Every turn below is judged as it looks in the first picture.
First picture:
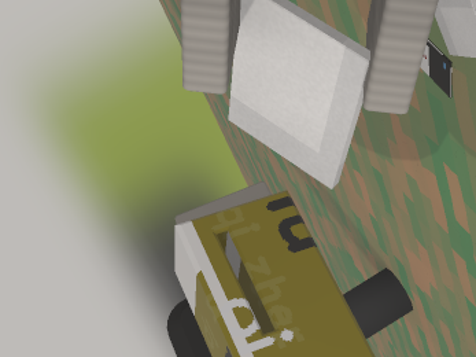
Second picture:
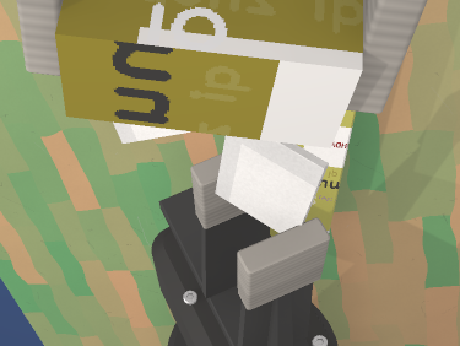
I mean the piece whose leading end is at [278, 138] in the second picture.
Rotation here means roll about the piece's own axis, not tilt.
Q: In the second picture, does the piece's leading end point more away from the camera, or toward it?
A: Toward

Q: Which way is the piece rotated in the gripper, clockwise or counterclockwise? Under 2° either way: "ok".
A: Clockwise

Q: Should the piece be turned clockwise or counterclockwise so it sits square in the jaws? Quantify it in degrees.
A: Counterclockwise, 31.2°
